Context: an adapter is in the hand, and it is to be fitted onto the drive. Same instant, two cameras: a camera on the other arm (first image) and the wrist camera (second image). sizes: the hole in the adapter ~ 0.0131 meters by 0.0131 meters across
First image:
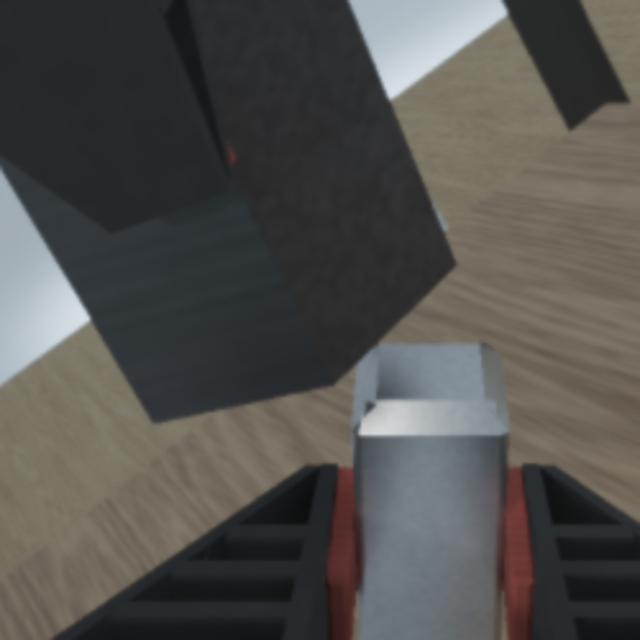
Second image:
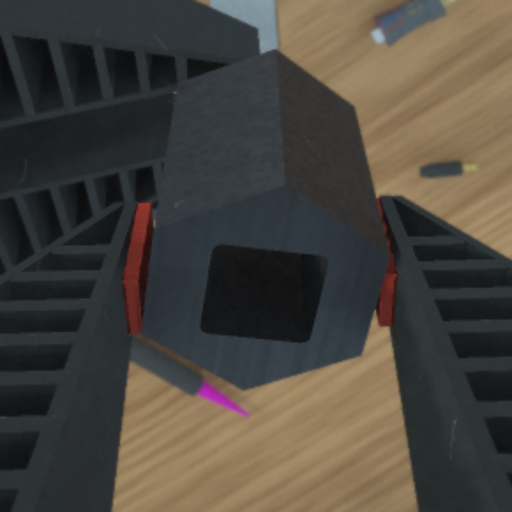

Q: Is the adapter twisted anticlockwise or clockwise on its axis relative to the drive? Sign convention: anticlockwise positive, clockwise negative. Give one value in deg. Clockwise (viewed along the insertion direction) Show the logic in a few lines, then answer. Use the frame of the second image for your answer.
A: Across its leading end, its midline runs from (172, 127) to (344, 148)
Matched to the drive, that would run from (171, 139) to (346, 136)
So it's rolled about 10° clockwise
Final answer: -10

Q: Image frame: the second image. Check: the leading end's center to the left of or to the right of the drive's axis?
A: right

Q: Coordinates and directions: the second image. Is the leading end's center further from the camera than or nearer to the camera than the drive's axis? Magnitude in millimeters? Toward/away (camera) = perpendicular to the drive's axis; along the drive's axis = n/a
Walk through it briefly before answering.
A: The second image: leading end at (259, 137), drive at (249, 158)
The first image: leading end at (286, 308), drive at (430, 371)
Let g be the gap along the axis, d the offset away from the second image's camera, and s the offset to the right in the second image
s ≈ 1.7 mm
In the second image it looks -3.0 mm out along the axis: 0.8 g + 0.6 d = -3.0
In the first image it looks -11.8 mm across the axis (right is positive): 1.0 d - 0.02 s = -11.8
Solving: g = 5.1 mm, d = -11.8 mm
Final answer: nearer, 11.8 mm

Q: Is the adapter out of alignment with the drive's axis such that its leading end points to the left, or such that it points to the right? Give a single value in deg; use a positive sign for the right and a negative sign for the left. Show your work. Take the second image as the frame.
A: Leading end at (259, 137)
30 mm back along its center line: (262, 269)
If it were straight, that would be at (268, 324)
The difference has a component of 4.2 px to the left
At about 8.17 px/mm, that's 4.2 / 8.17 = 0.5 mm
Its back end leans asin(0.5 / 30) = 1° that way, so its leading end points to the right
Final answer: 1

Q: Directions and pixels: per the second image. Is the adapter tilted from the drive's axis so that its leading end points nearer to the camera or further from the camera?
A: further

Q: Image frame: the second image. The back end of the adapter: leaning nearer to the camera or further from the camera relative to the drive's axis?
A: nearer
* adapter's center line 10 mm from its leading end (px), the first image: (235, 206)
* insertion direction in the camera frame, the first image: [0.00, 0.88, 0.47]
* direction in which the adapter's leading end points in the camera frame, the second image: [-0.03, -0.45, 0.89]
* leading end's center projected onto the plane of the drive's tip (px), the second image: (257, 111)
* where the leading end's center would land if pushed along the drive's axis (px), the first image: (290, 362)

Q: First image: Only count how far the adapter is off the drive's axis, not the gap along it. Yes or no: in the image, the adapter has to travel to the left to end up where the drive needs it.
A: No

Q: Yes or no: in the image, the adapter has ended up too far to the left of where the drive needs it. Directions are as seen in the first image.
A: Yes
